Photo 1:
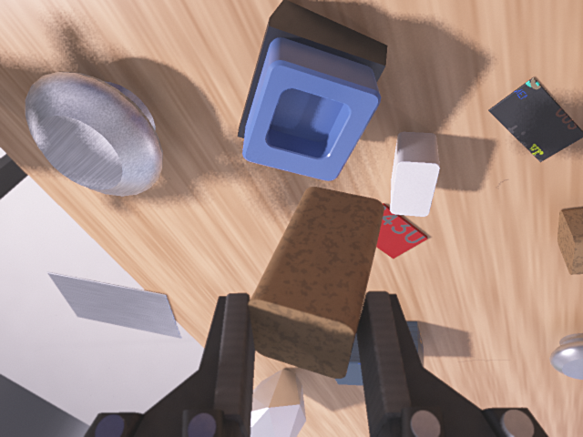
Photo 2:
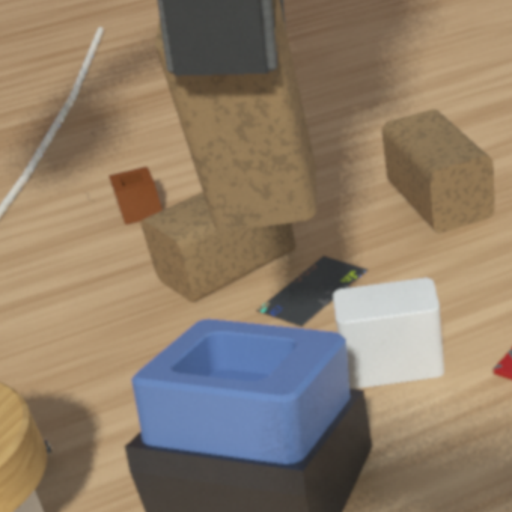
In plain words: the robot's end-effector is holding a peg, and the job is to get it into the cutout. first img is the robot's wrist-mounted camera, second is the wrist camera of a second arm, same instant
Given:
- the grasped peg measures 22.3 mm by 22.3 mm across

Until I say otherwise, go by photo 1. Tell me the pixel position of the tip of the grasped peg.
(340,223)

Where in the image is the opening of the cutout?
(306,126)

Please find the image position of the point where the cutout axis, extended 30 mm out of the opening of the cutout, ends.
(310,190)

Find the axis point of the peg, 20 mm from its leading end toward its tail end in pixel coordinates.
(322,273)

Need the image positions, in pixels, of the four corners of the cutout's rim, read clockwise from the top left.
(284,86), (353,107), (325,161), (263,144)

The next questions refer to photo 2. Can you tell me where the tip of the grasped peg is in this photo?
(265,194)

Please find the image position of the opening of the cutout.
(235,354)

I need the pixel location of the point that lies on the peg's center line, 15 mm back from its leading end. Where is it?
(249,132)

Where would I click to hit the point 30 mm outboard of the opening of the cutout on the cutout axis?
(218,224)

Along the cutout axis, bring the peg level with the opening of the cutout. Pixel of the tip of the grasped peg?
(280,337)

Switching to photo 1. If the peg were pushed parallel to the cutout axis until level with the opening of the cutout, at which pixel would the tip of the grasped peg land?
(331,149)

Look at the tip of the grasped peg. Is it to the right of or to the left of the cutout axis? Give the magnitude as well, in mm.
8 mm right

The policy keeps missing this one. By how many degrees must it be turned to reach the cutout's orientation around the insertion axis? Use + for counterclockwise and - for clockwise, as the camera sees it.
-19°

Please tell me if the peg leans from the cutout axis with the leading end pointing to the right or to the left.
right

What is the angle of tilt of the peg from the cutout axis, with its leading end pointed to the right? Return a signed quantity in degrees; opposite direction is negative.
18

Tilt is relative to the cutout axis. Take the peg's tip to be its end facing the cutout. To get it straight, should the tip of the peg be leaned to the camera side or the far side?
Lean it 9° to the camera side.

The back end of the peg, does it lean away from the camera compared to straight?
No

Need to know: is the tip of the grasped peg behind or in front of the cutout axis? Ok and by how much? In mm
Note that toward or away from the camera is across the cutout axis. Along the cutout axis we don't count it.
11 mm behind

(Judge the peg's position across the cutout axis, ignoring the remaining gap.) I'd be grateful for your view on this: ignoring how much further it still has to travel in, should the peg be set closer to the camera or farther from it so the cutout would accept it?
closer
